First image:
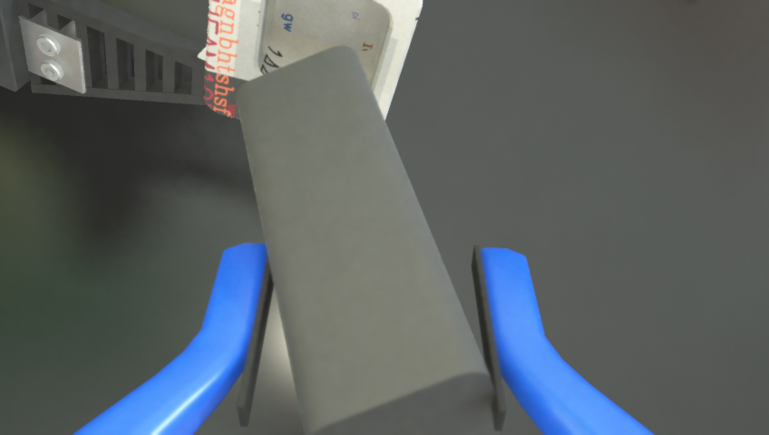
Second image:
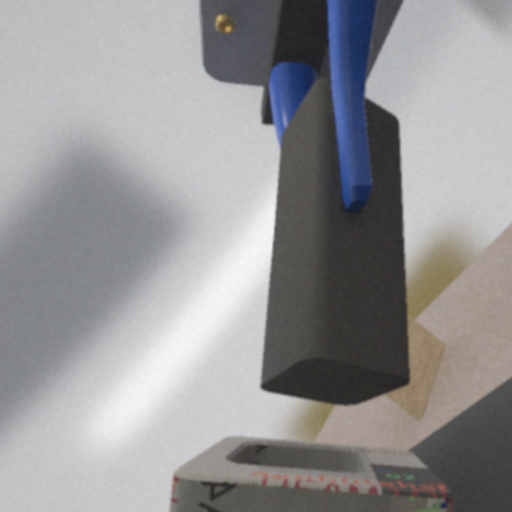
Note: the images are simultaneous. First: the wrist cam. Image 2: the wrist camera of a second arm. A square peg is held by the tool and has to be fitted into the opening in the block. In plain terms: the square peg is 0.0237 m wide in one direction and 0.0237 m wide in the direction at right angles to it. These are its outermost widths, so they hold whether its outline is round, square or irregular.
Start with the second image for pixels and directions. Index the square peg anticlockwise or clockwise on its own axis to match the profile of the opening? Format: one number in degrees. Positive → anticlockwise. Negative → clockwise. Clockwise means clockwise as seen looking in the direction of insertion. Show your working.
Across its tip, its midline runs from (278, 374) to (381, 395)
Matched to the opening, that would run from (273, 383) to (393, 387)
So it's rolled about 30° anticlockwise
Answer: -30
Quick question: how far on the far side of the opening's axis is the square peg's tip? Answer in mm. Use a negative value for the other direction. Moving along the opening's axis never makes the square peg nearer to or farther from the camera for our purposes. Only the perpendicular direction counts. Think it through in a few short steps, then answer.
The second image: tip at (333, 385), opening at (301, 454)
The first image: tip at (312, 110), opening at (320, 45)
Let g be the gap along the axis, d the offset away from the second image's camera, and s the offset to the right in the second image
s ≈ 5.0 mm
In the second image it looks 13.7 mm out along the axis: 0.98 g + 0.18 d - 0.01 s = 13.7
In the first image it looks 1.4 mm across the axis (right is positive): 1.0 d + 0.04 s = 1.4
Solving: g = 13.8 mm, d = 1.2 mm
Answer: 1.2
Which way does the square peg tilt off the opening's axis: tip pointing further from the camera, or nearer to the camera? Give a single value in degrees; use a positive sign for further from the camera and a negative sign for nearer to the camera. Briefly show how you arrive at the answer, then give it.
If it were straight, the square peg would be seen about 88° from end-on
It's seen about 108° from end-on
Its tail end leans 108 - 88 = 20° further from the camera, so its tip points nearer to the camera
Answer: -20
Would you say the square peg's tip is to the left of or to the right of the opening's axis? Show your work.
Tip at (333, 385), opening at (301, 454)
Gap along the axis ≈ 13.7 mm
Pushed straight in, it lands at (327, 455)
Its miss has a component of 25.8 px to the right
Scale that way ≈ 5.14 px/mm
Offset = 25.8 / 5.14 = 5.0 mm
Answer: Right
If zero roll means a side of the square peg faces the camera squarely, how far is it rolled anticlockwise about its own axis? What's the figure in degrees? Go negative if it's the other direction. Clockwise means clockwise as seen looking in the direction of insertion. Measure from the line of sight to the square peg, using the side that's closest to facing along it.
31
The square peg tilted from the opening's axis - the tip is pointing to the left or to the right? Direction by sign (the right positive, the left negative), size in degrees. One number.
3
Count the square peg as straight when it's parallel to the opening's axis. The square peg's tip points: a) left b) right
b
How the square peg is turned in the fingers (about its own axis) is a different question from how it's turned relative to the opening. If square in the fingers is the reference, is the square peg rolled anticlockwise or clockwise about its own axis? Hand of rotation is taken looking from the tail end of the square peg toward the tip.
Anticlockwise
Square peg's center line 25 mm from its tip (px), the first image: (342, 204)
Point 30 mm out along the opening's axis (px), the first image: (295, 147)
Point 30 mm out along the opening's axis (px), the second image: (315, 300)
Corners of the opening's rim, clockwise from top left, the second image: (224, 461), (249, 439), (358, 448), (368, 473)
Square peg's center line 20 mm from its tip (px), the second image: (335, 296)
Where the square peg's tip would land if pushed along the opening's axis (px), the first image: (322, 67)
